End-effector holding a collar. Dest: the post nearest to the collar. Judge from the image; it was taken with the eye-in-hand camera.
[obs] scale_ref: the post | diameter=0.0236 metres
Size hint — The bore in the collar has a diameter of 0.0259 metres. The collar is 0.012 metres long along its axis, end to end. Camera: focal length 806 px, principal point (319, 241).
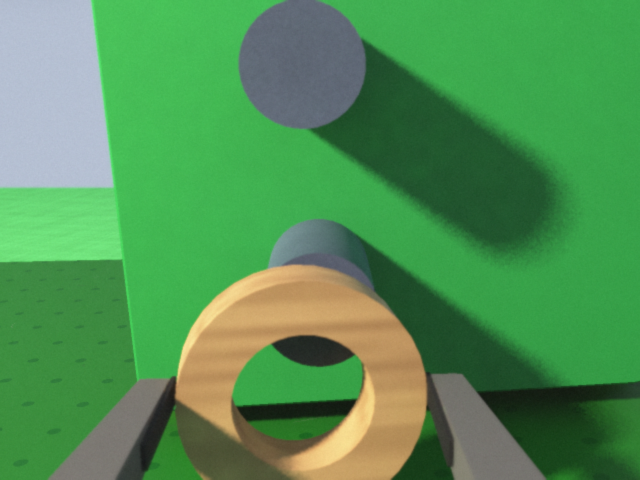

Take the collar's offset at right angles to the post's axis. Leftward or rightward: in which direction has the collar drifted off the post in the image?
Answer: Leftward
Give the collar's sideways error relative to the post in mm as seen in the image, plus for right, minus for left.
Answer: -3.7 mm
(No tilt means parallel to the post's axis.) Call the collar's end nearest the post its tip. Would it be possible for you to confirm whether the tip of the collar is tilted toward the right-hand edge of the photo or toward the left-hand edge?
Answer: It is tilted toward the left-hand edge.
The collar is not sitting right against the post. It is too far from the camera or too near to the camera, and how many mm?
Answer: Too far from the camera, by 11.9 mm.
